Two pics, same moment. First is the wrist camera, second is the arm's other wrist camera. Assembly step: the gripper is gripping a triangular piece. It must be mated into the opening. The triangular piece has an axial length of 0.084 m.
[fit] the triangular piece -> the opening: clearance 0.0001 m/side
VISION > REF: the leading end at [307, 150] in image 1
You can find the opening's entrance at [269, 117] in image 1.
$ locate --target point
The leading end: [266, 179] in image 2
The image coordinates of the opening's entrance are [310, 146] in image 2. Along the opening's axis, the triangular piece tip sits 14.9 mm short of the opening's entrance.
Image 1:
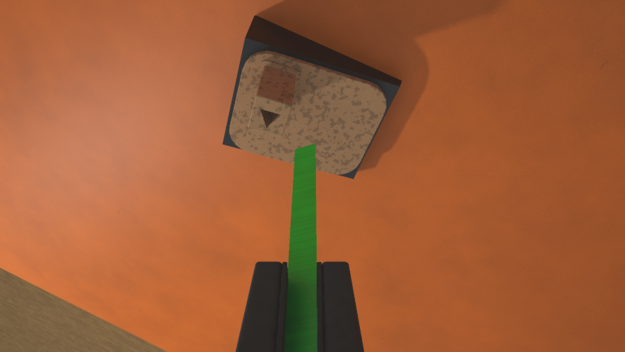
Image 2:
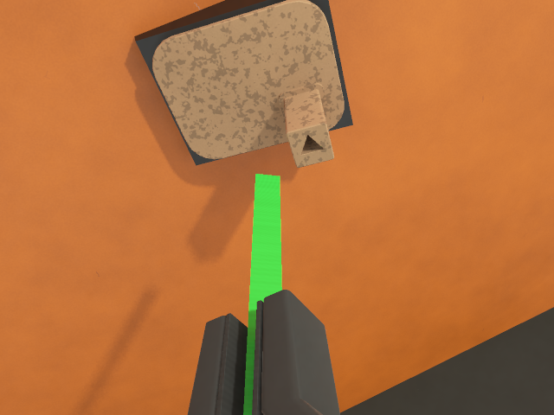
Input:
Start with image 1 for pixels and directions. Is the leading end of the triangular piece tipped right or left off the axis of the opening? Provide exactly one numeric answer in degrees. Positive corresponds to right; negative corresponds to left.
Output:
-1

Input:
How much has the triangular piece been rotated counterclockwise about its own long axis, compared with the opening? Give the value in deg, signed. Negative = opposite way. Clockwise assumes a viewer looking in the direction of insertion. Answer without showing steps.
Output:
37

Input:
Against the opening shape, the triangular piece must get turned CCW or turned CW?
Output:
CW

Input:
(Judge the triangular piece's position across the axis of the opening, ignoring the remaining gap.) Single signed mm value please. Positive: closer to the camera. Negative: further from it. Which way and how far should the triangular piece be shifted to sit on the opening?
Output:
3
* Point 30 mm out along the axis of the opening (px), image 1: [260, 162]
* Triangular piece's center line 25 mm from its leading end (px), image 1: [306, 194]
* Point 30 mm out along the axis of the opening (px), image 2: [318, 196]
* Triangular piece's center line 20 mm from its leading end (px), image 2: [266, 218]
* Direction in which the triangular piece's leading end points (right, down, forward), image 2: [-0.01, -0.65, 0.76]
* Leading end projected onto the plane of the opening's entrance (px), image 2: [266, 156]
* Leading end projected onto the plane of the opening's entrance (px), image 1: [308, 129]
